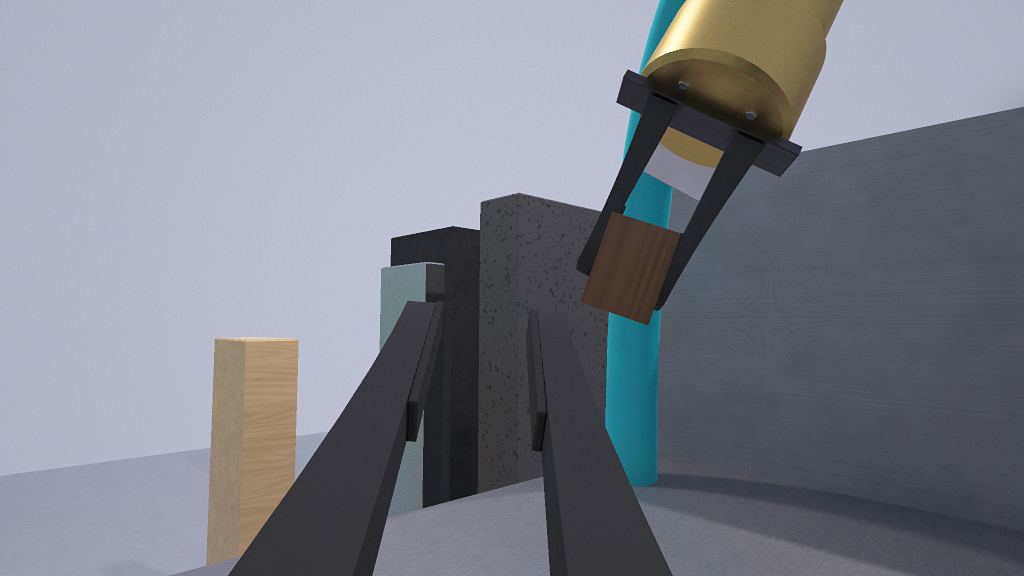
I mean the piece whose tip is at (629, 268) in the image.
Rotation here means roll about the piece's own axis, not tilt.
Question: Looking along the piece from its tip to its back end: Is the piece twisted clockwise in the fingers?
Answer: no
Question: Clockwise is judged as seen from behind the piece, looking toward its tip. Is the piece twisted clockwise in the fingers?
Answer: yes
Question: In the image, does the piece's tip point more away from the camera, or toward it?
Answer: toward
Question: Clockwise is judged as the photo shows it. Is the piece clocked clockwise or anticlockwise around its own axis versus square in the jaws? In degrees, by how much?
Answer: anticlockwise, 8°
